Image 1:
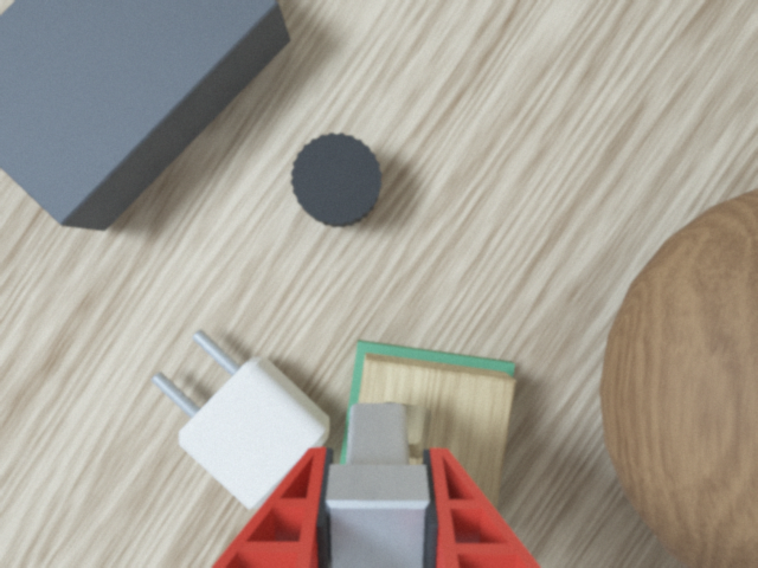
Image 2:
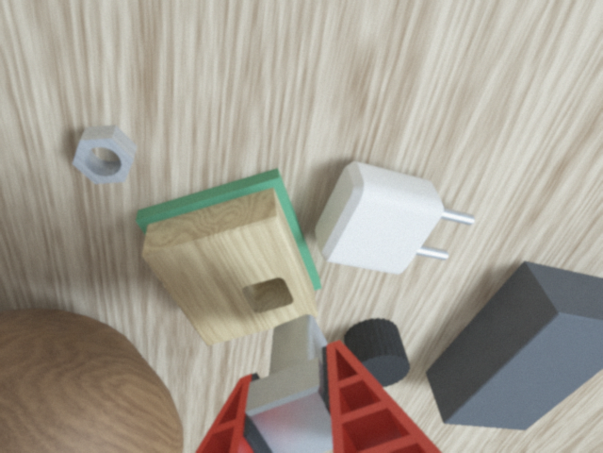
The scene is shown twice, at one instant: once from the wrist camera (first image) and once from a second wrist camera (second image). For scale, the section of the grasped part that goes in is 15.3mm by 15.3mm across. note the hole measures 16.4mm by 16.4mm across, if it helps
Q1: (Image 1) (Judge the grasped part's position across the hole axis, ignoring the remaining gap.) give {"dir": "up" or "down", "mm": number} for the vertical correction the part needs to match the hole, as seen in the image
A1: {"dir": "down", "mm": 6.3}
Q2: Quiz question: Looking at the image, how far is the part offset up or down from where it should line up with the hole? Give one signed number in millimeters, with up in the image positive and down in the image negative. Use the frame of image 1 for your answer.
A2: +6.3 mm
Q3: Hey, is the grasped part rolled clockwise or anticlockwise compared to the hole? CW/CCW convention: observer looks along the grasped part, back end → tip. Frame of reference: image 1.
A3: anticlockwise
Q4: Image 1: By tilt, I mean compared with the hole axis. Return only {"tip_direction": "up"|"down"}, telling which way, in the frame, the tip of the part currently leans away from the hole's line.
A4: {"tip_direction": "up"}
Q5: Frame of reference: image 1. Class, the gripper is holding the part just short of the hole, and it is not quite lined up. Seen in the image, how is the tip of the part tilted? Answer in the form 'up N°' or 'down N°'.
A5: up 20.0°
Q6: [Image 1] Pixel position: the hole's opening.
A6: (402, 430)
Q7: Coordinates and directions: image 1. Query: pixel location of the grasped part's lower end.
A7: (378, 425)
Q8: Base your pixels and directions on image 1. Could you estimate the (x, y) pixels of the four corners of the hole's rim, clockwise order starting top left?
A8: (380, 400), (433, 407), (425, 460), (372, 453)
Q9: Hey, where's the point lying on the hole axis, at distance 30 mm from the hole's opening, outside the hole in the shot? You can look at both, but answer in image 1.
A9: (410, 462)
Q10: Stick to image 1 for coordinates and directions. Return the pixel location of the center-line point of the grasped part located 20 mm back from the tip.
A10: (377, 473)
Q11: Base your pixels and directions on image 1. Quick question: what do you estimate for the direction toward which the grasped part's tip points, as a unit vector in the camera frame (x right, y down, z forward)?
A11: [0.00, -0.37, 0.93]
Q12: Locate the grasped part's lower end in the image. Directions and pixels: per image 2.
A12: (300, 336)
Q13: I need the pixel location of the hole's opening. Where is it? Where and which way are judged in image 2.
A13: (268, 295)
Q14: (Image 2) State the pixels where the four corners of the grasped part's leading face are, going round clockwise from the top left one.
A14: (272, 327), (310, 313), (326, 344), (290, 358)
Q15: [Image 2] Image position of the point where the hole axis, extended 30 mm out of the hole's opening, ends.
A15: (274, 366)
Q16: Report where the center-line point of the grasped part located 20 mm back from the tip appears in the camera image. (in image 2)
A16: (299, 374)
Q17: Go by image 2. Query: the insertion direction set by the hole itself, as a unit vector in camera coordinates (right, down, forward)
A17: [-0.12, -0.65, 0.75]
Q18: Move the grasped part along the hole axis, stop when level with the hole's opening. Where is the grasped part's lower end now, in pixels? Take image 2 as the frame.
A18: (294, 298)
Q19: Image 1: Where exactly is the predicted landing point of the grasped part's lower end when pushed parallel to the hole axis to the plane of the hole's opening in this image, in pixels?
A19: (376, 410)
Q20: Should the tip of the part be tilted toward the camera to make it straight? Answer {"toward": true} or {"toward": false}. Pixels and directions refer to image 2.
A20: {"toward": true}
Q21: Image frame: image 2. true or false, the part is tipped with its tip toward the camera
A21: false
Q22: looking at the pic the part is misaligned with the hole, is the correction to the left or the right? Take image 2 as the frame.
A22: to the left
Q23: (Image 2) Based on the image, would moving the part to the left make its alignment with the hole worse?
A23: No
